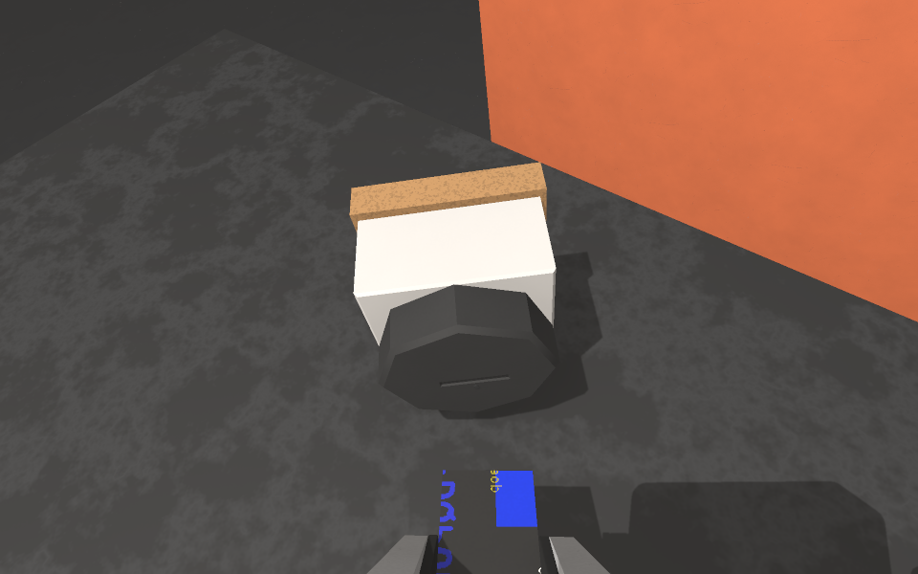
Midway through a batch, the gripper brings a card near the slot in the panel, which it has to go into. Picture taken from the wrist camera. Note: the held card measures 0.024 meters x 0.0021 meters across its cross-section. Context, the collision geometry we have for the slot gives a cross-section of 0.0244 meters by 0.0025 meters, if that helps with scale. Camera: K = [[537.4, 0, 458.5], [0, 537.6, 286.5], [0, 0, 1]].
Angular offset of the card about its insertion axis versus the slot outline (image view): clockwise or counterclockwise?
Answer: clockwise
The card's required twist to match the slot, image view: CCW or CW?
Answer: CCW
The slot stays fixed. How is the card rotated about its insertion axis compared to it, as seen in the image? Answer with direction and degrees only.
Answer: clockwise 4.9 degrees
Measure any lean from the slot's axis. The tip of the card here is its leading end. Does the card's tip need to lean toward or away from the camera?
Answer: It needs to lean toward the camera.
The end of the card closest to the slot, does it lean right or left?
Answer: It leans right.
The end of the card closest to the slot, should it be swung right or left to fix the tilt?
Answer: It should be swung left.
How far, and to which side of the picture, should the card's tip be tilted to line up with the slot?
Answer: 4.3° to the left
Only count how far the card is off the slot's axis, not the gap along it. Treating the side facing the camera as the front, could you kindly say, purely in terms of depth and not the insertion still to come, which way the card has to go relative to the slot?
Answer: Toward the back
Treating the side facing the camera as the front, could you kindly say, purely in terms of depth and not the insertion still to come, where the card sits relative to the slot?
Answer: In front of it
